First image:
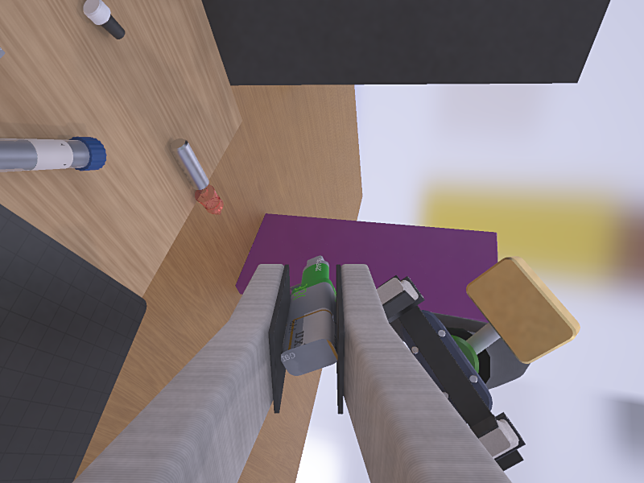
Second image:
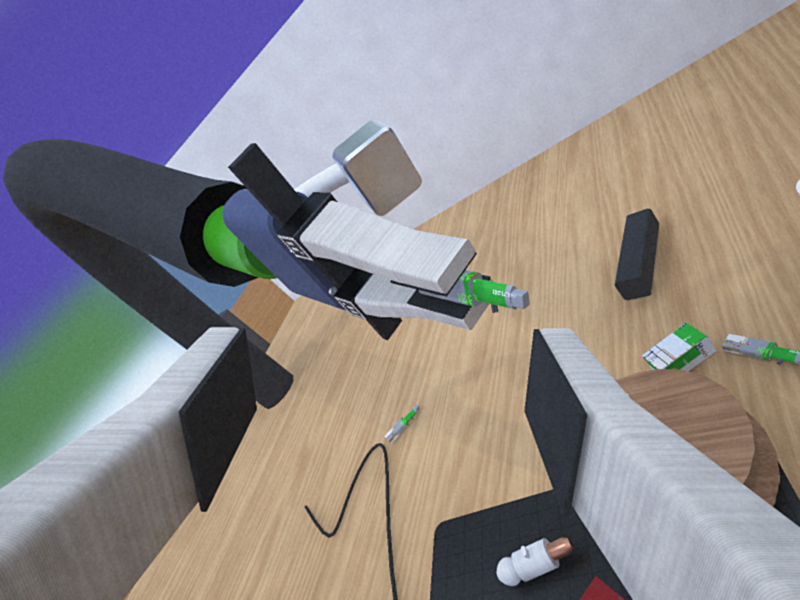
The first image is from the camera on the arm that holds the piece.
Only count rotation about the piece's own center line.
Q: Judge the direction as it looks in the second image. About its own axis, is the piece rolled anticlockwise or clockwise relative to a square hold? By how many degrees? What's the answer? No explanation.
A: clockwise, 23°
